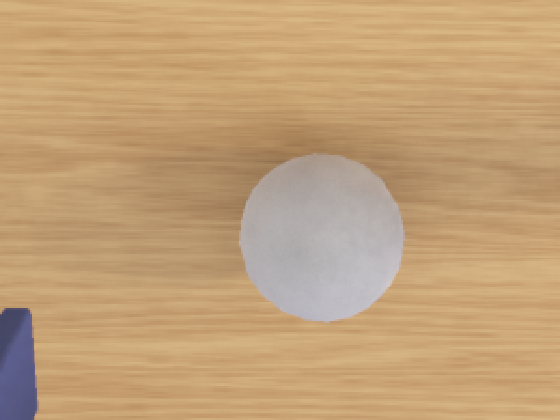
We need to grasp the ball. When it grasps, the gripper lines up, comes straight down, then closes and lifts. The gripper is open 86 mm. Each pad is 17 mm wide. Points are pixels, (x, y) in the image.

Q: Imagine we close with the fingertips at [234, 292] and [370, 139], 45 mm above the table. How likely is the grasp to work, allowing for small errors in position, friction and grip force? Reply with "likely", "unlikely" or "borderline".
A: borderline
